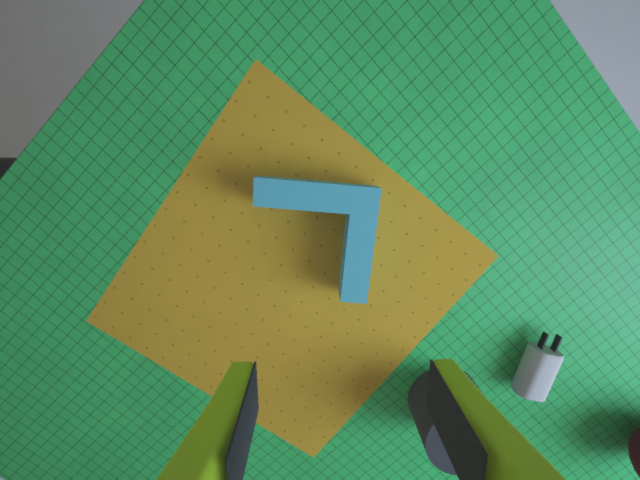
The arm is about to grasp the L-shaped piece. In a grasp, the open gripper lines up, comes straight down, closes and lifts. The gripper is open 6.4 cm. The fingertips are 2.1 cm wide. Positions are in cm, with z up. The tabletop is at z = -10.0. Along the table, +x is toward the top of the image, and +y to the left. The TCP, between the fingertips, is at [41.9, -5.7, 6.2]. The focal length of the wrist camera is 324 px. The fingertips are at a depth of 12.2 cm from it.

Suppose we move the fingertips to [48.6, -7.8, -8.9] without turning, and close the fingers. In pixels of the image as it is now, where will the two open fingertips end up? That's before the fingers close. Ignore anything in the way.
[313, 180] and [395, 179]

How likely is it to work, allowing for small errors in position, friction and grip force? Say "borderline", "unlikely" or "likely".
unlikely
